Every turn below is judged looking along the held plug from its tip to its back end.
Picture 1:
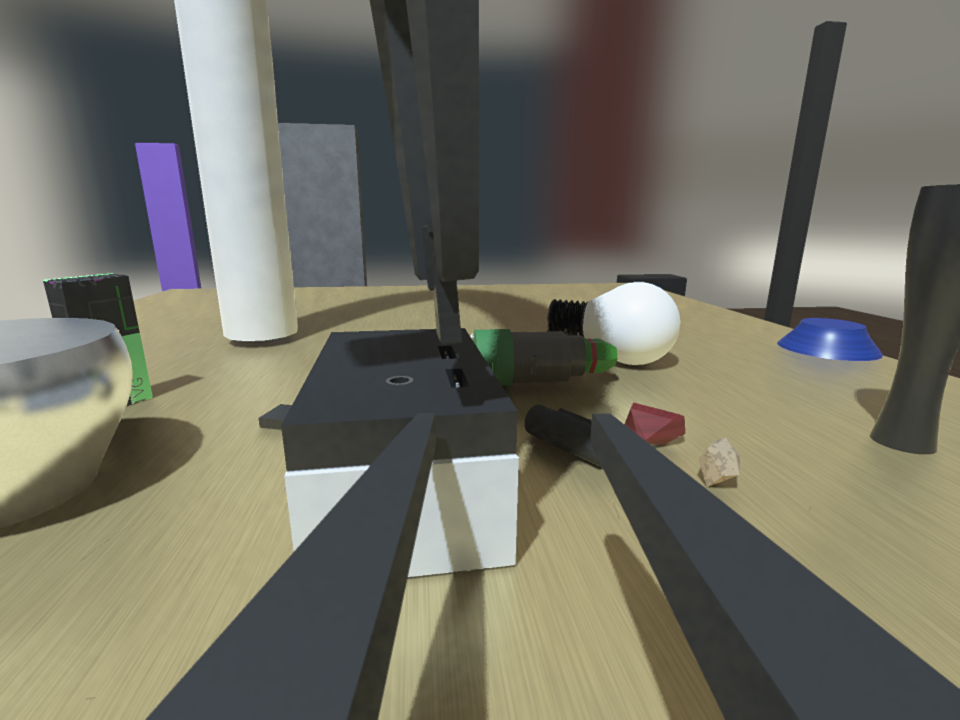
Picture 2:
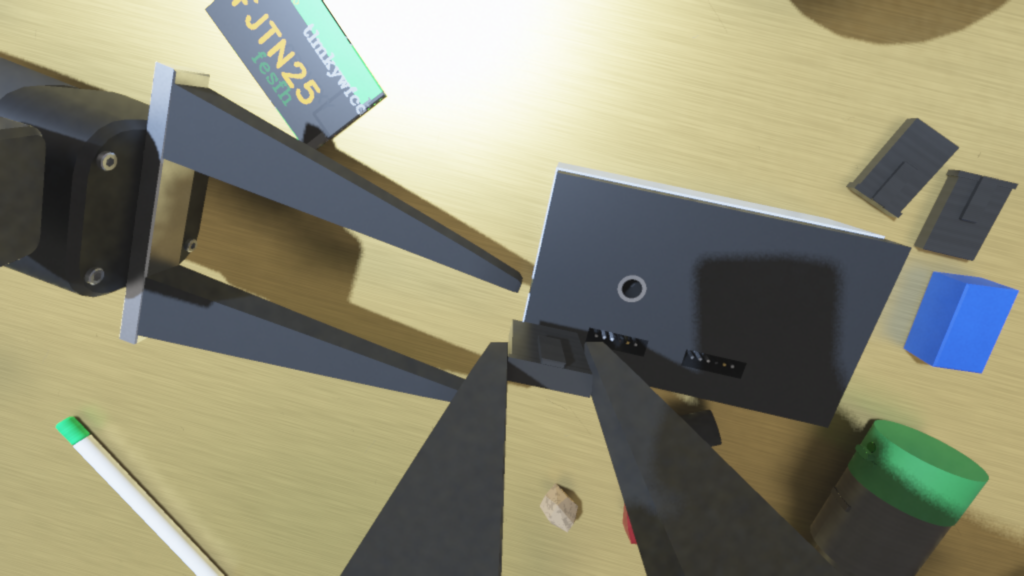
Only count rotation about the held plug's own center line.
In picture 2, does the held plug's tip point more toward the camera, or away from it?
Away

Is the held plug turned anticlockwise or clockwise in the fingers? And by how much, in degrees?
Anticlockwise, 13 deg
